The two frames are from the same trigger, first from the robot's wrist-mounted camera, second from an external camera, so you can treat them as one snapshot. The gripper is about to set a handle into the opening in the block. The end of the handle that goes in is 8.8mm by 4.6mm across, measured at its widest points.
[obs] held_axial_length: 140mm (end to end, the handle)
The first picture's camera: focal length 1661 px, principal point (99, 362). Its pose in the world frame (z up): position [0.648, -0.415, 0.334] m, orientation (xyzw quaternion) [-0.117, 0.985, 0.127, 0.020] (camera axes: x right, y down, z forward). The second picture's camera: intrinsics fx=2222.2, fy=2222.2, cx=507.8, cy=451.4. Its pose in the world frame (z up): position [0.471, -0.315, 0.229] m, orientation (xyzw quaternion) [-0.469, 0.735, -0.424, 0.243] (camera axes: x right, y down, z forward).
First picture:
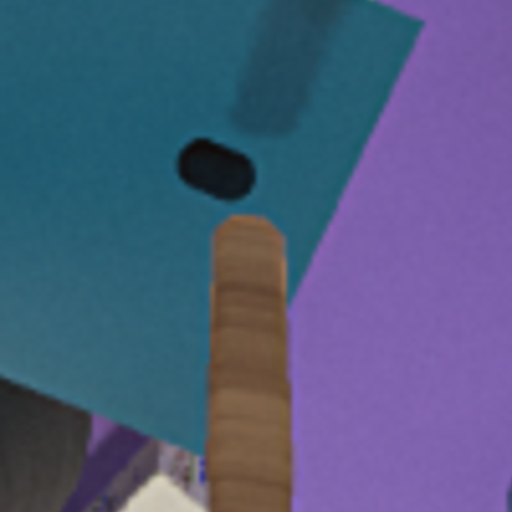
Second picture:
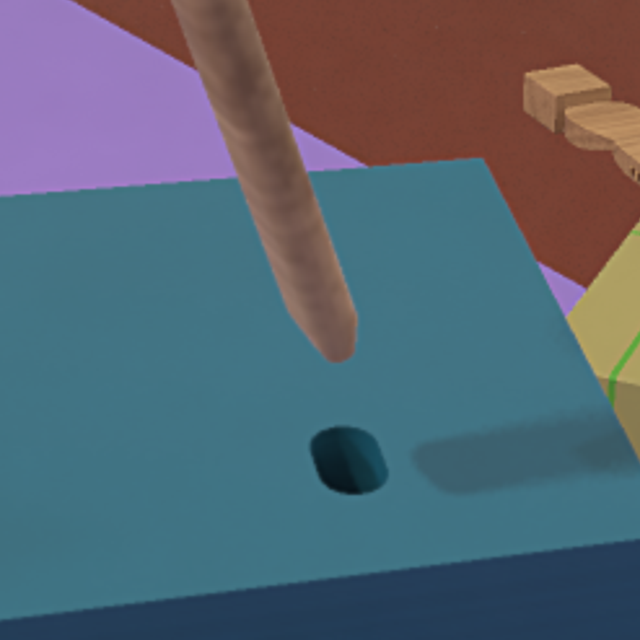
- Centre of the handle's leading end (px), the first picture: (248, 225)
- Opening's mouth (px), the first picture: (216, 170)
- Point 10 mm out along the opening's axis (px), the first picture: (224, 184)
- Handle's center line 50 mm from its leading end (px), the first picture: (249, 469)
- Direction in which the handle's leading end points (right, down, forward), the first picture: [0.07, -0.55, 0.83]
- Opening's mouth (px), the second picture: (348, 459)
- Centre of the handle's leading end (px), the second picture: (334, 346)
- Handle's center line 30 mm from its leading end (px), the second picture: (235, 73)
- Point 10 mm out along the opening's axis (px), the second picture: (351, 375)
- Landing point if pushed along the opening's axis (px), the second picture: (330, 486)
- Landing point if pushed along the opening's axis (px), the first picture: (234, 199)
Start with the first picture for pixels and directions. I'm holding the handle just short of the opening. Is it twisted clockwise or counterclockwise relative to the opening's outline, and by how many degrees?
Counterclockwise, 15 degrees.
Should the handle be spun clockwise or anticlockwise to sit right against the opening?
clockwise
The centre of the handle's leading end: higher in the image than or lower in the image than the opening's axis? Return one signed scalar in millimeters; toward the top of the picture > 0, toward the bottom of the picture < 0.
-3.9
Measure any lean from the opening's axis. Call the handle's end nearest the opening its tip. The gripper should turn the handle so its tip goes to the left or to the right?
So the tip goes to the left.
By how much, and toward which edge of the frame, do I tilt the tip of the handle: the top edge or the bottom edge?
16° toward the bottom edge
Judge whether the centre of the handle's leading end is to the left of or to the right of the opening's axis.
Right
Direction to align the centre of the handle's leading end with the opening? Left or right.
Left
